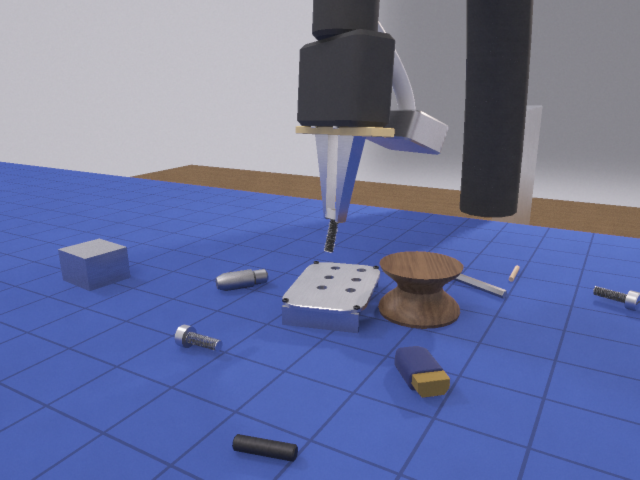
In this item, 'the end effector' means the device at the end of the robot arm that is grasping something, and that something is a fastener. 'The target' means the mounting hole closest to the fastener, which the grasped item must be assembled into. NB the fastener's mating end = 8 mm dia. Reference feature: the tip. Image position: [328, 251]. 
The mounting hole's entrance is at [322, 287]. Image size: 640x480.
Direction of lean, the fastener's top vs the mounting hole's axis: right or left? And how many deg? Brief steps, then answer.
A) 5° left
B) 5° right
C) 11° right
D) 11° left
Tip at [328, 251]
20 mm back along its center line: [333, 226]
If it were straight, that would be at [328, 226]
The difference has a component of 5.0 px right
At about 1.3 px/mm, that's 5.0 / 1.3 = 3.8 mm
Its top leans asin(3.8 / 20) = 11° that way, so its tip points left
So: C

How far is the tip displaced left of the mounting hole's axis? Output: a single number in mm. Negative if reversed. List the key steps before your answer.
Tip at [328, 251], mounting hole at [322, 287]
Gap along the axis ≈ 32.1 mm
Pushed straight in, it lands at [328, 289]
Its miss has a component of 6.7 px right
Scale that way ≈ 1.25 px/mm
Offset = 6.7 / 1.25 = 5.4 mm
So: -5.4

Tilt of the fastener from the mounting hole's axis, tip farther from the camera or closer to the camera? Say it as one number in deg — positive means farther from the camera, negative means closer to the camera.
-10
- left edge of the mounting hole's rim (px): [316, 287]
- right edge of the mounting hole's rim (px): [327, 287]
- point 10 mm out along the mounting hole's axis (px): [321, 275]
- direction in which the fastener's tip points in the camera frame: [-0.19, 0.98, 0.12]
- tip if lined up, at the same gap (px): [321, 249]
